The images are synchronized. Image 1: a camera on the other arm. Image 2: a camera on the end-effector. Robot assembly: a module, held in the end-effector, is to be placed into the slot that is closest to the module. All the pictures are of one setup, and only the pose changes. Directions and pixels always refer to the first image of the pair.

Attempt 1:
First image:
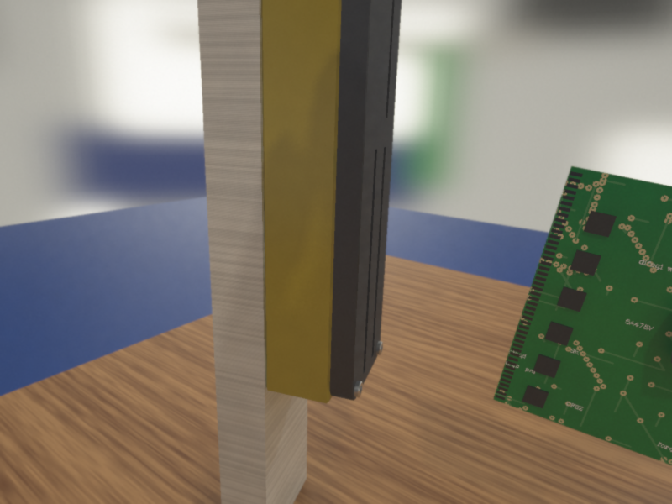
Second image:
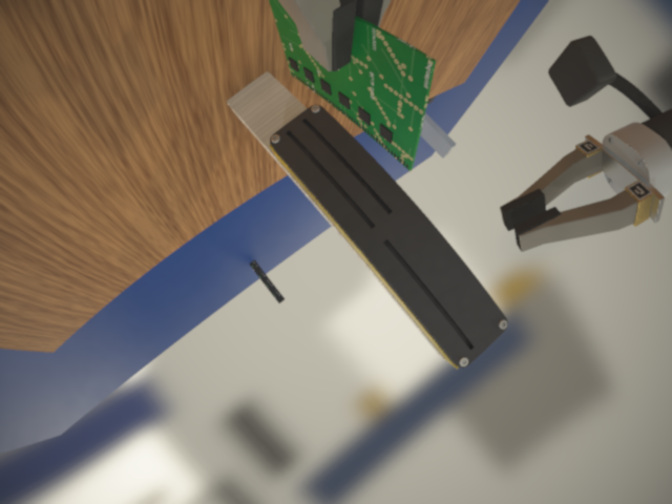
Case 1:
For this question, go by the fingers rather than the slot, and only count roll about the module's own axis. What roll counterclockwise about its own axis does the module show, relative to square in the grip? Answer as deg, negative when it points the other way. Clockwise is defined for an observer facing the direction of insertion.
+2
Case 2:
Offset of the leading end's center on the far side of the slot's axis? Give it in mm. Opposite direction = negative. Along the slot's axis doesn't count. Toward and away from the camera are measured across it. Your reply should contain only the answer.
-3.0
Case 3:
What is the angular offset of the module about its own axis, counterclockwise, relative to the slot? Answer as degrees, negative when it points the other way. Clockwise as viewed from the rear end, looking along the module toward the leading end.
+1
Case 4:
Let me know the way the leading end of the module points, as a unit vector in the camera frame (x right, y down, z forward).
[-0.91, -0.27, 0.32]
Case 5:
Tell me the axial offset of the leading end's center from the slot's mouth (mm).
60.8

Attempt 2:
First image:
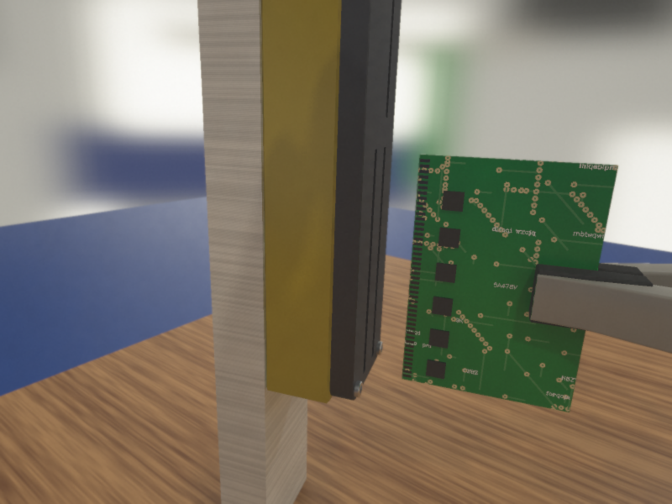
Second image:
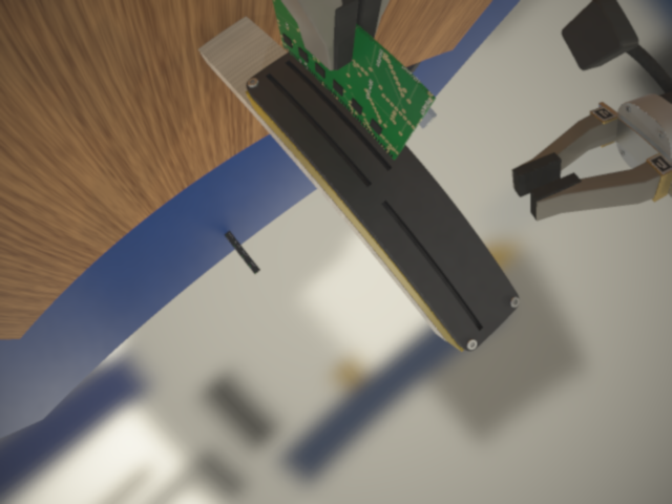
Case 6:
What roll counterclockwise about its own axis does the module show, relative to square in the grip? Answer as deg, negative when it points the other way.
0
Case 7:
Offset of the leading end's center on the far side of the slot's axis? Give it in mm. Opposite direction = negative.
0.0
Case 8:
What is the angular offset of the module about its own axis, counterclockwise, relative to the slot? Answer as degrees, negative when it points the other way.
0
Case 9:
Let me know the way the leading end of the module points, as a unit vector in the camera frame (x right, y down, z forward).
[-0.95, -0.12, 0.30]
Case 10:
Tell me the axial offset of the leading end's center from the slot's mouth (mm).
16.8
